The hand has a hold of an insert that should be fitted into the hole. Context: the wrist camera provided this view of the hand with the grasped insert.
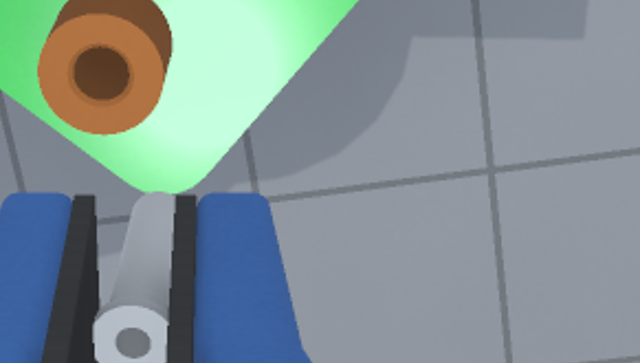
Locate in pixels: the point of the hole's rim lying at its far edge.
(94, 101)
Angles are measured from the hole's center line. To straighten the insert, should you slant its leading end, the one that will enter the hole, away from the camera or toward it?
away
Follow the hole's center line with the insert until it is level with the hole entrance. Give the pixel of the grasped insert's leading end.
(168, 172)
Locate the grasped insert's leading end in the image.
(159, 216)
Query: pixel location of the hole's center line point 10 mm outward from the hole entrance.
(89, 105)
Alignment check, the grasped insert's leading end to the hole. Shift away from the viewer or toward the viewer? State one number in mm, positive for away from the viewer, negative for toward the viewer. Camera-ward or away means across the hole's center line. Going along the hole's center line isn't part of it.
-10
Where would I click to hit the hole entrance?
(100, 75)
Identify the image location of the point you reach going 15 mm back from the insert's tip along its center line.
(145, 282)
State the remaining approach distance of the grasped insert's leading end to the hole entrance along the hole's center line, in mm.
13 mm
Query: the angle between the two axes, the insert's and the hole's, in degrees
3°
